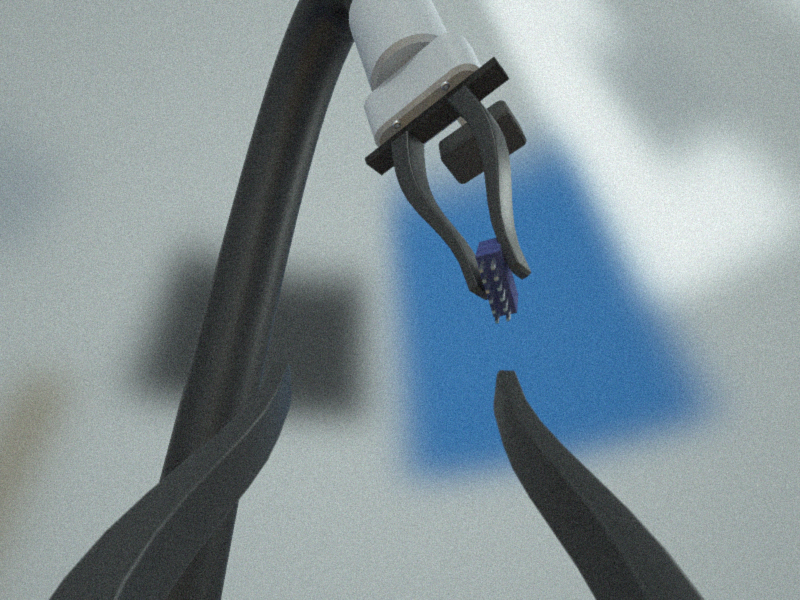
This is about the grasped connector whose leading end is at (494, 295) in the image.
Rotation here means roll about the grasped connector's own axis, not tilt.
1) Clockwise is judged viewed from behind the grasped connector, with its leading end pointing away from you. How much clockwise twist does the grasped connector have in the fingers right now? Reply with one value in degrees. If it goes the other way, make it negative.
-18
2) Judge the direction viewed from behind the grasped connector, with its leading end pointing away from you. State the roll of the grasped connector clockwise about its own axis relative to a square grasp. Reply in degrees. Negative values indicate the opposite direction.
-18
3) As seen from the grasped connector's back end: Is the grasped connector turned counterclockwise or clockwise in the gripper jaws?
Counterclockwise
